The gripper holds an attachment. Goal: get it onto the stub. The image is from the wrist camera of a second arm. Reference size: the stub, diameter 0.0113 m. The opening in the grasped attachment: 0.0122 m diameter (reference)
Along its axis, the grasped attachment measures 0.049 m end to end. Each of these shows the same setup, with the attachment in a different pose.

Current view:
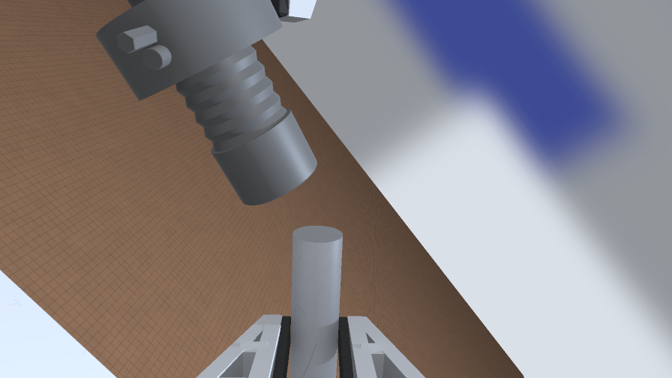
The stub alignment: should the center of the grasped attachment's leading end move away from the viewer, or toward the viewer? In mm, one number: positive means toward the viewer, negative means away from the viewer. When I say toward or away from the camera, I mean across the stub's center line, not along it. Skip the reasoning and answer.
-4.6
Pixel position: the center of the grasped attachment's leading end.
[279, 181]

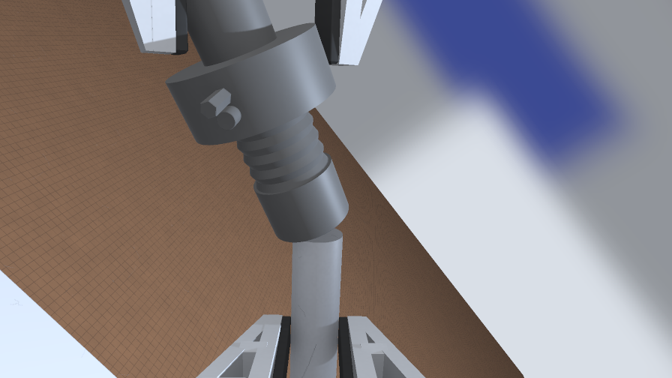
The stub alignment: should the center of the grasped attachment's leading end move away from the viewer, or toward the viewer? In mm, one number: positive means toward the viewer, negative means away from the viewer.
-0.6
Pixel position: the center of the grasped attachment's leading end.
[312, 218]

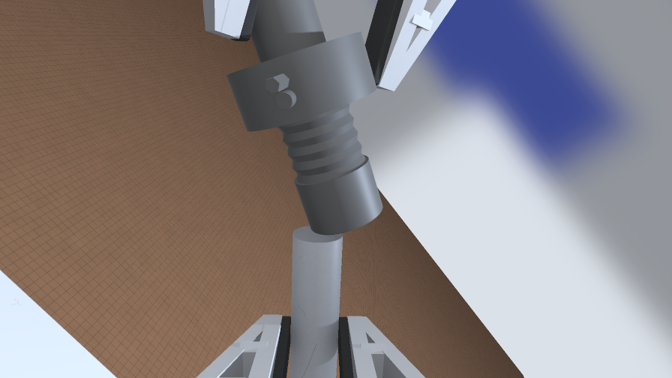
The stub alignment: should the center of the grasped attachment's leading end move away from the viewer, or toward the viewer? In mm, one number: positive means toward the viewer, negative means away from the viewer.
3.6
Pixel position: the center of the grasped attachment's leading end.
[346, 217]

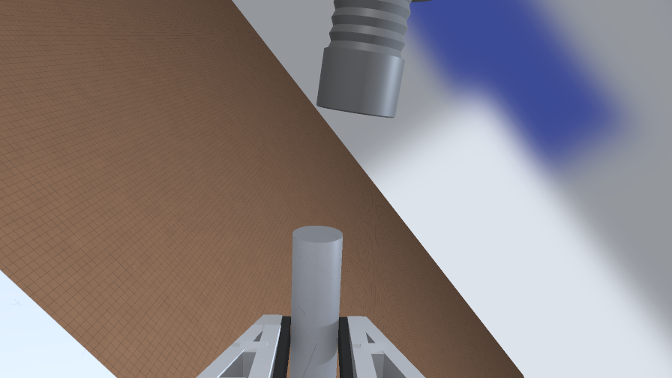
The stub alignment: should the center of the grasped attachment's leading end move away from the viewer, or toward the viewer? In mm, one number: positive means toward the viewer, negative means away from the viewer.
3.6
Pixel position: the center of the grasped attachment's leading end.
[355, 111]

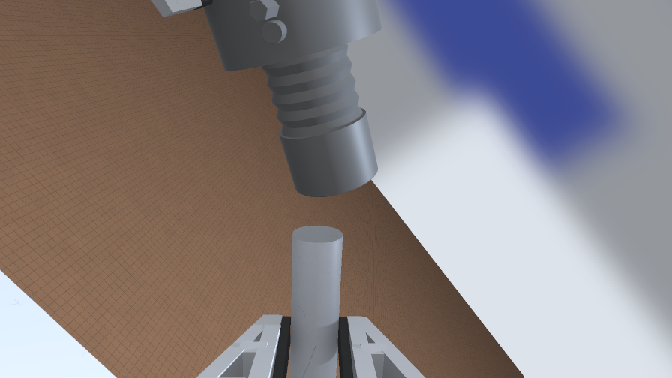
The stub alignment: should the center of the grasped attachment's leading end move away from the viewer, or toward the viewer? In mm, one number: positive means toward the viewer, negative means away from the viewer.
-5.5
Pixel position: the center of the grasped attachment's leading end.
[336, 177]

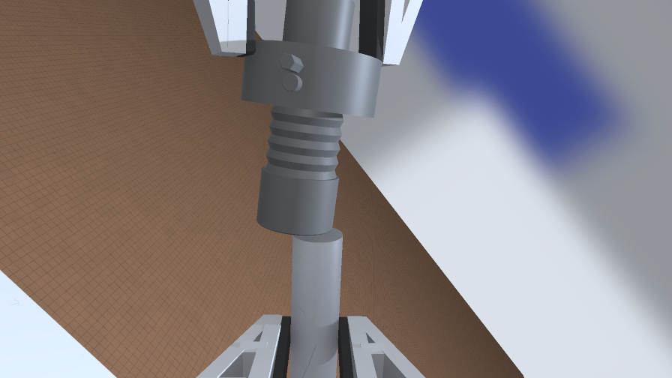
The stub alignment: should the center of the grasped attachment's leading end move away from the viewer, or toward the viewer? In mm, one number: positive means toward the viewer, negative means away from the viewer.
2.6
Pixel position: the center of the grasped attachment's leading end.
[294, 223]

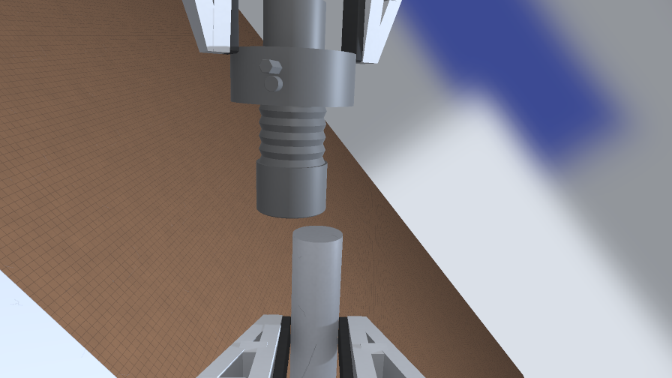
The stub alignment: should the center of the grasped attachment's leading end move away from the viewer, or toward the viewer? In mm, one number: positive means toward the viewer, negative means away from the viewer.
13.3
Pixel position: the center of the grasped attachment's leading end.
[291, 208]

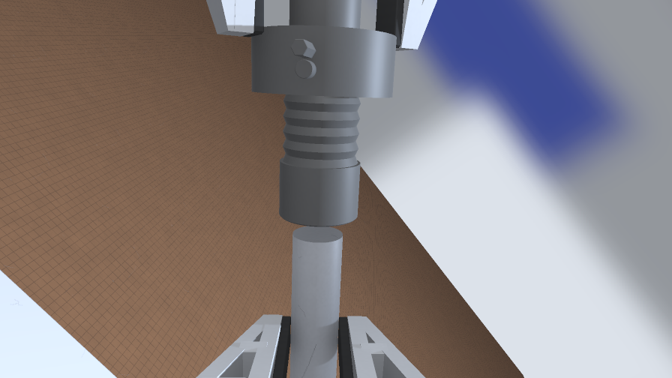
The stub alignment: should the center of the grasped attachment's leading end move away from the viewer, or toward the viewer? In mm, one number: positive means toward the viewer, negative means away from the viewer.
0.0
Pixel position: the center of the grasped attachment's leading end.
[318, 214]
